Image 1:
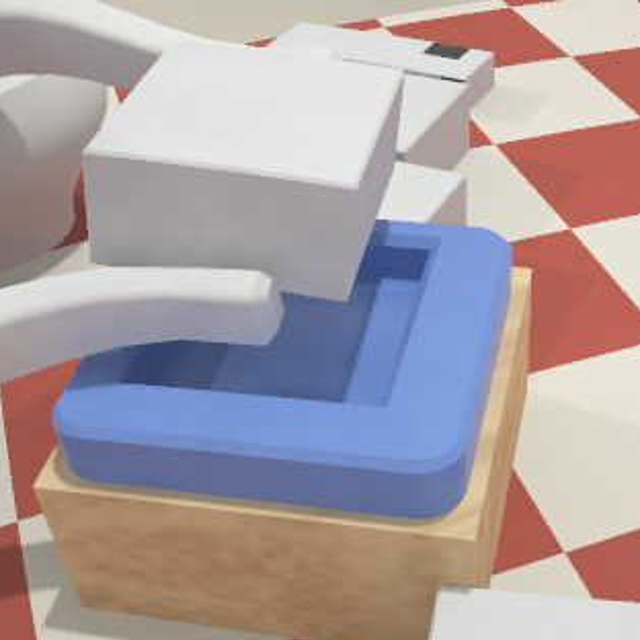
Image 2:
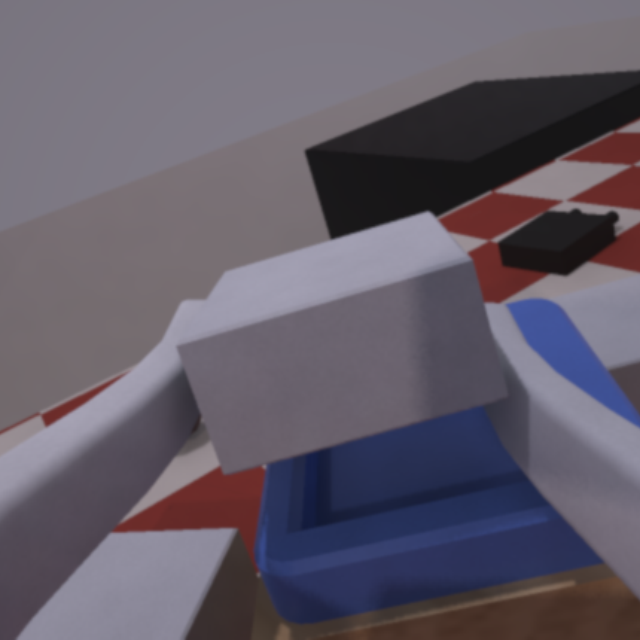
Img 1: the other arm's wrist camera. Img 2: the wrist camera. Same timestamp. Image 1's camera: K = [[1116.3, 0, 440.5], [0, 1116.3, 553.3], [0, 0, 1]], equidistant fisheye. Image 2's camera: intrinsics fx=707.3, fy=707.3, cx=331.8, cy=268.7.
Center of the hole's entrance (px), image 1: (281, 303)
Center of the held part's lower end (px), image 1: (251, 213)
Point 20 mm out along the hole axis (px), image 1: (269, 215)
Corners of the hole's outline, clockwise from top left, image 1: (204, 227), (430, 241), (378, 398), (117, 375)
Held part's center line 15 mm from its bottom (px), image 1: (252, 145)
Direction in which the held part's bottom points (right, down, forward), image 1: [-0.12, 0.64, 0.76]
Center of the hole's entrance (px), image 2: (417, 415)
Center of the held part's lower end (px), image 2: (360, 382)
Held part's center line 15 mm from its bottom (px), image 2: (337, 310)
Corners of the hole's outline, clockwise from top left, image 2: (307, 382), (508, 333), (573, 462), (297, 523)
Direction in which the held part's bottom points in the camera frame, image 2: [0.29, 0.93, 0.21]
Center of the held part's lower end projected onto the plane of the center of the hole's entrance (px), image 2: (379, 444)
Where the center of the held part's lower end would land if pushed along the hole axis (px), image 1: (260, 275)
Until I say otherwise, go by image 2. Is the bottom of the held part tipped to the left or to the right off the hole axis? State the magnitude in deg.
1° right
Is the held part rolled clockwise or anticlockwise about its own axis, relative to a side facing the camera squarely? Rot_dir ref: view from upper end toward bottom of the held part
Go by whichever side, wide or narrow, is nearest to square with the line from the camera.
Clockwise
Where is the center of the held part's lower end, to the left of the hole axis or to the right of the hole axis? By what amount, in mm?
9 mm left
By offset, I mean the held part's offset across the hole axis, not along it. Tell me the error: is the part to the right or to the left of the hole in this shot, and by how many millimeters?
To the left, 9 millimeters
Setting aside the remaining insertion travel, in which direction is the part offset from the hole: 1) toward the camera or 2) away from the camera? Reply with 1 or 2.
1
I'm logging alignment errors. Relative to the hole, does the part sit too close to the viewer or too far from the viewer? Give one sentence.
It sits too close to the viewer.
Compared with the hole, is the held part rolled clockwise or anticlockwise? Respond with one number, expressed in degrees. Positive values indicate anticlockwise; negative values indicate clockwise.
2
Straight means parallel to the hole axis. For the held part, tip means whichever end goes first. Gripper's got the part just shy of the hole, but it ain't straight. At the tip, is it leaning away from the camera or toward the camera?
Toward
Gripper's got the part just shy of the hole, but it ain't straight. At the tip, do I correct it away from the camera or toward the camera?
Away
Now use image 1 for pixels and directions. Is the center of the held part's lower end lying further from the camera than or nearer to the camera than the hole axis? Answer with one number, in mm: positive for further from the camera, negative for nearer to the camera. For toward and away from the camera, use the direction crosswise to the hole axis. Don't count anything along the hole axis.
10
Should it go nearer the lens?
Yes
